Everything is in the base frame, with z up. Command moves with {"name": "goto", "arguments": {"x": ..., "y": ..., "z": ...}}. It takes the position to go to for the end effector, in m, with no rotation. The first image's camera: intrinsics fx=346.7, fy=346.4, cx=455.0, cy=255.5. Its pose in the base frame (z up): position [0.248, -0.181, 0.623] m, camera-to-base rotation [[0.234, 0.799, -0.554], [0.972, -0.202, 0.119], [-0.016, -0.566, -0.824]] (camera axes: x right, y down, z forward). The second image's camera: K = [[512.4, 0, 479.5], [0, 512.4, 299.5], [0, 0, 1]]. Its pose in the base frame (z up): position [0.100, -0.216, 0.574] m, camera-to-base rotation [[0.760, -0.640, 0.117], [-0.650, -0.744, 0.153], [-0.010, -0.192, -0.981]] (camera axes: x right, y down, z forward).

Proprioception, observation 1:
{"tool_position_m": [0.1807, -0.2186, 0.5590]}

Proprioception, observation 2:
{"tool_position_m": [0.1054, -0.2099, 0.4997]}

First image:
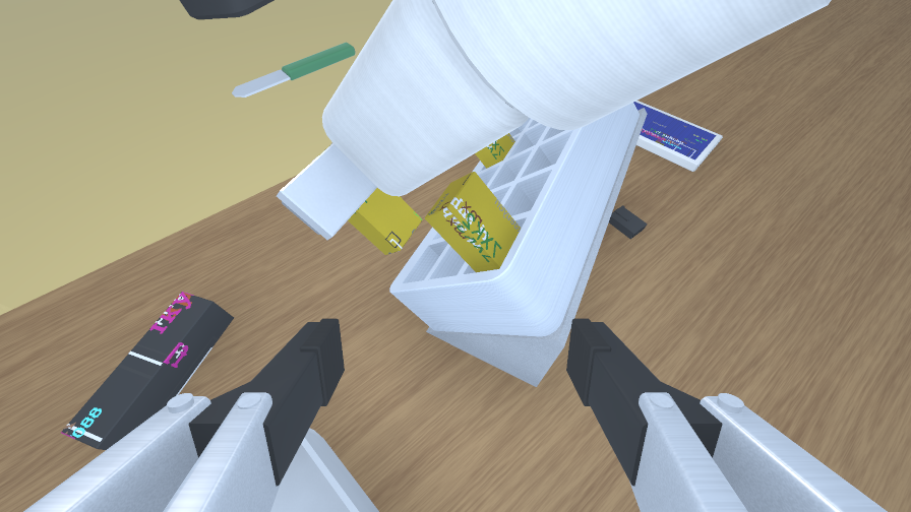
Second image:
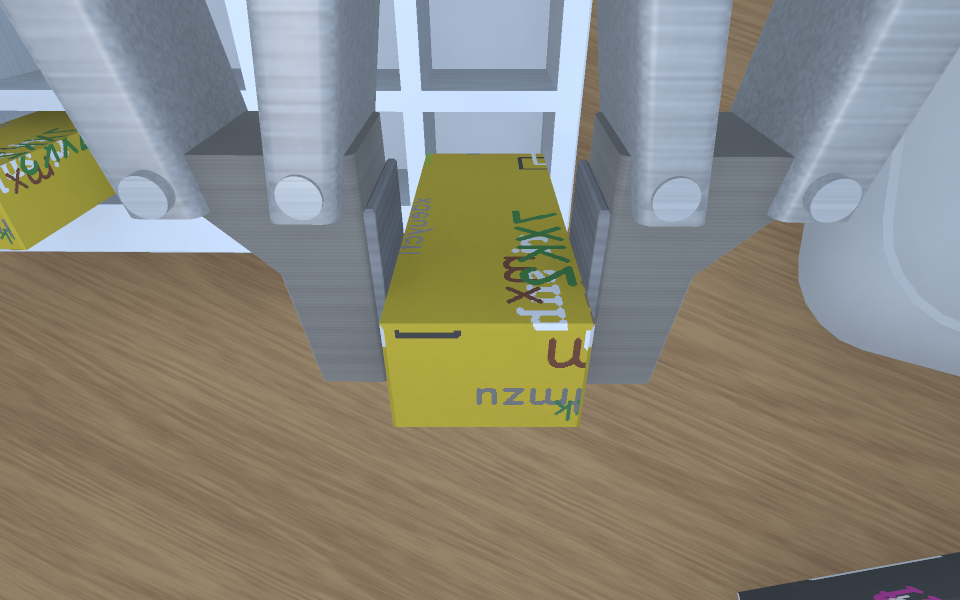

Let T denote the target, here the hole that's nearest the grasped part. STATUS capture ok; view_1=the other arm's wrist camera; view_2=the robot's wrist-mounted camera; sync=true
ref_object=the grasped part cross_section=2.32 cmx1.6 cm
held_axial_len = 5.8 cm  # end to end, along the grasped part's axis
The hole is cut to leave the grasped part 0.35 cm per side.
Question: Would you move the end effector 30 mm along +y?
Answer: {"name": "goto", "arguments": {"x": 0.1054, "y": -0.1799, "z": 0.4997}}
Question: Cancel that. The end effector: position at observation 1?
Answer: [0.1807, -0.2186, 0.5590]
